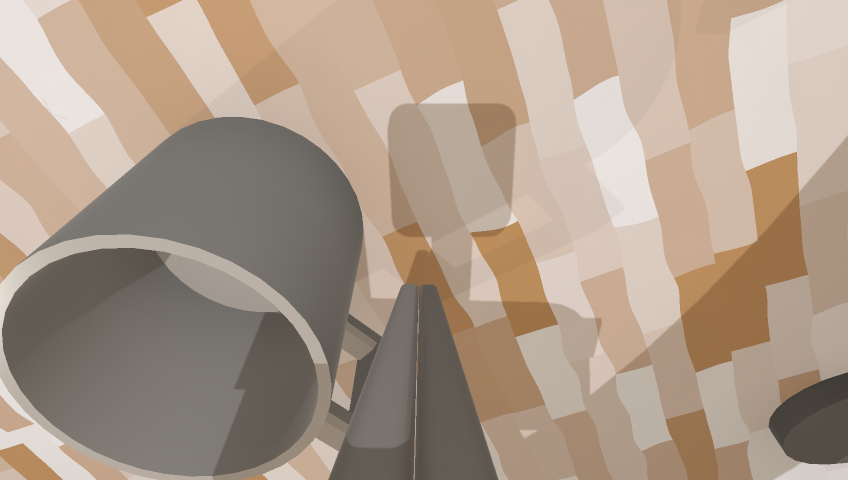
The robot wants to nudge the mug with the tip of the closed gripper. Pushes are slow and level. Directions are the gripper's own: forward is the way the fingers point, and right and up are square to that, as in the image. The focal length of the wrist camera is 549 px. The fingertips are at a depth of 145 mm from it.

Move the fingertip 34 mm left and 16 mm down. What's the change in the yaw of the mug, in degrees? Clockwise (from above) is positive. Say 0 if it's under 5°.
0
